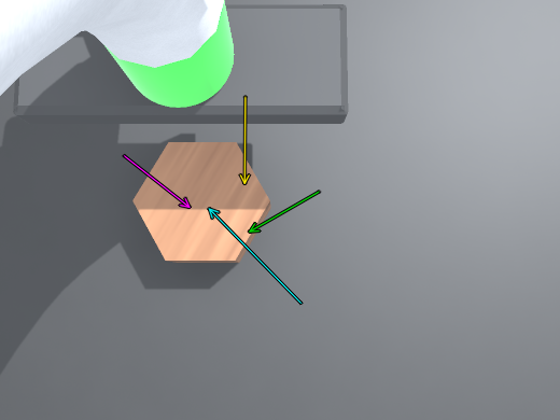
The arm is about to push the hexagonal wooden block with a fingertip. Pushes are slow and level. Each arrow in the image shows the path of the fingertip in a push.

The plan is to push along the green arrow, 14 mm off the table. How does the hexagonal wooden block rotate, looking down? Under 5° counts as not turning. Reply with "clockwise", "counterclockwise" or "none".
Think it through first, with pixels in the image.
The push goes from (319, 191) to (249, 231).
In the image, it goes mostly left.
The center of mass is at (205, 204).
The push's line passes below the center of mass.
Pushing left, below the center of mass, turns it clockwise.
Answer: clockwise
